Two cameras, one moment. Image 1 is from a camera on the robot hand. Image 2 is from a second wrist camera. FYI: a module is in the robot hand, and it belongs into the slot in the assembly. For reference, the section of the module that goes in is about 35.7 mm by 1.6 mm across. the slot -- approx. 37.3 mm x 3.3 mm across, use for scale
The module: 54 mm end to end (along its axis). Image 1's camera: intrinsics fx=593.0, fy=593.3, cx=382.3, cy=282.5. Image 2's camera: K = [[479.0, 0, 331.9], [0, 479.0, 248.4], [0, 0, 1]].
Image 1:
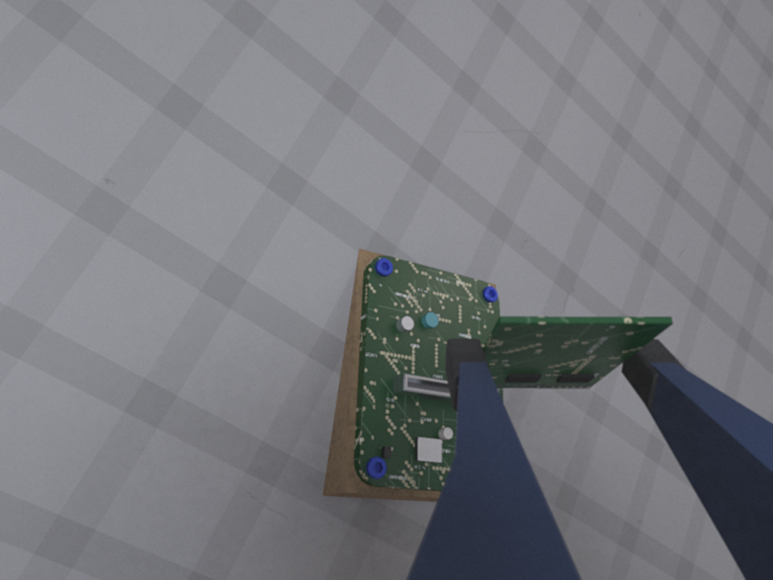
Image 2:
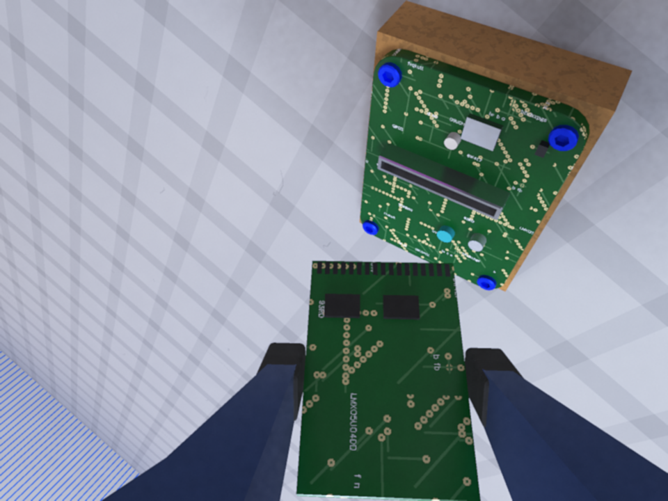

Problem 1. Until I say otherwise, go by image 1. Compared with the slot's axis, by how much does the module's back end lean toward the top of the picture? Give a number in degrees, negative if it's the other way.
11
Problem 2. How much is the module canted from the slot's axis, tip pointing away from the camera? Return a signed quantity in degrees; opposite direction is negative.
27
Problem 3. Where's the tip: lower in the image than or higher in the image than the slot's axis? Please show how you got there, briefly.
Tip at [527, 385], slot at [454, 389]
Gap along the axis ≈ 35.4 mm
Pushed straight in, it lands at [454, 402]
Its miss has a component of 13.2 px toward the bottom of the picture
Scale that way ≈ 3.02 px/mm
Offset = 13.2 / 3.02 = 4.4 mm
=> Lower
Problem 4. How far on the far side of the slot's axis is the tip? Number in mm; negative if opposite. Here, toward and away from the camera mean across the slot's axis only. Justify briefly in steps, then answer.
Image 1: tip at [527, 385], slot at [454, 389]
Image 2: tip at [382, 263], slot at [436, 187]
Let g be the gap along the axis, d the offset away from image 1's camera, and s the offset downward in image 1
s ≈ 4.4 mm
In image 1 it looks 20.4 mm out along the axis: 0.61 g + 0.79 d - 0.01 s = 20.4
In image 2 it looks -1.1 mm across the axis (right is positive): -0.86 d - 0.51 s = -1.1
Solving: g = 35.2 mm, d = -1.3 mm
=> -1.3
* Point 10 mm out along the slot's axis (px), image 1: [472, 384]
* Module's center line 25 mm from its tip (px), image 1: [549, 360]
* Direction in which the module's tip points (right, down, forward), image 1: [-0.01, 0.41, 0.91]
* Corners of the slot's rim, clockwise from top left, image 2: [381, 160], [497, 209], [493, 216], [380, 168]
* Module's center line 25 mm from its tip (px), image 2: [384, 357]
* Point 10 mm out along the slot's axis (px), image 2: [421, 209]
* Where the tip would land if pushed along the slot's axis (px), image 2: [438, 177]
